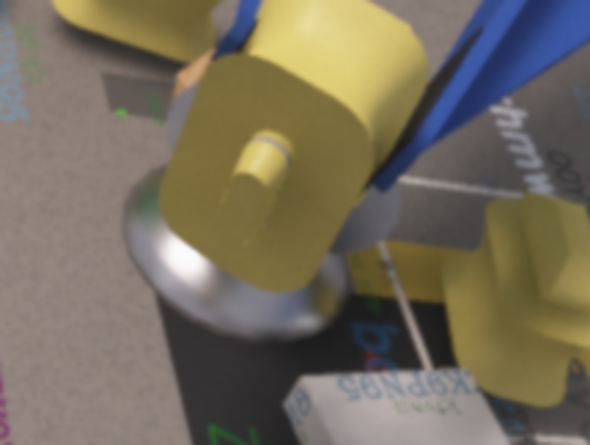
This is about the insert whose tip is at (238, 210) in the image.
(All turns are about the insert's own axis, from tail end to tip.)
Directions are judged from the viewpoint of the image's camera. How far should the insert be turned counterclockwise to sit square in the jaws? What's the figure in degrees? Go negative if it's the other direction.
-11
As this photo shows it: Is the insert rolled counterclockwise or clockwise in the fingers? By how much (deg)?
11° counterclockwise
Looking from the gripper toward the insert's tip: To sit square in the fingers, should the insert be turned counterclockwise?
yes
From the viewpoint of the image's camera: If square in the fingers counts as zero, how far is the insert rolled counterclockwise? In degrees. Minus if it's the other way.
11
